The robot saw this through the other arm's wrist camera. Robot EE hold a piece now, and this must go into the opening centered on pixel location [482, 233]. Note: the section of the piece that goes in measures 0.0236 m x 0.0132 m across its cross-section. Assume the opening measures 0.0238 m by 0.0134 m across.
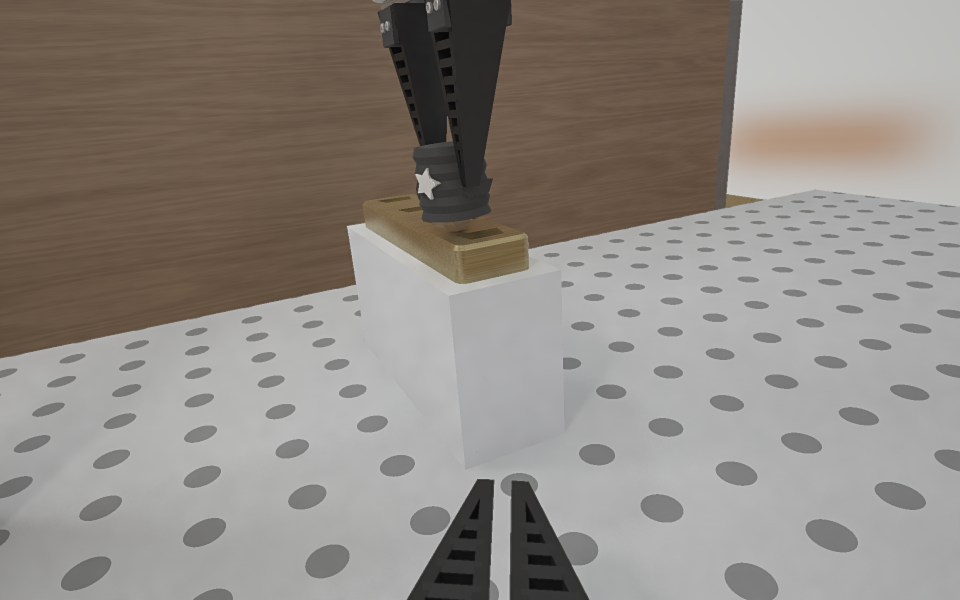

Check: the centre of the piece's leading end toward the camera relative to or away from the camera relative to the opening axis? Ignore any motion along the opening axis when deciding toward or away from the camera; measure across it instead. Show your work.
Tip at (458,229), opening at (482,233)
Gap along the axis ≈ 0.8 mm
Pushed straight in, it lands at (458,230)
Its miss has a component of 4.9 px away from the camera
Scale that way ≈ 0.46 px/mm
Offset = 4.9 / 0.46 = 10.7 mm
So: Away
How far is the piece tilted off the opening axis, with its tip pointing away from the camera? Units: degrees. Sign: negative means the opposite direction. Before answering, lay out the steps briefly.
If it were straight, the piece would be seen about 77° from end-on
It's seen about 78° from end-on
Its top leans 78 - 77 = 1° away from the camera, so its tip points toward the camera
So: -1
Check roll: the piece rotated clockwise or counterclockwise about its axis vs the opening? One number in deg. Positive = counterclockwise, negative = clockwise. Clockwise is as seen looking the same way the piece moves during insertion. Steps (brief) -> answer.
Across its tip, its midline runs from (451,231) to (465,226)
Matched to the opening, that would run from (449,231) to (467,227)
So it's rolled about 20° counterclockwise
So: 20
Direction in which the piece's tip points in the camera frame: [0.11, 0.93, 0.34]
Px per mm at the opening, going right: 2.0
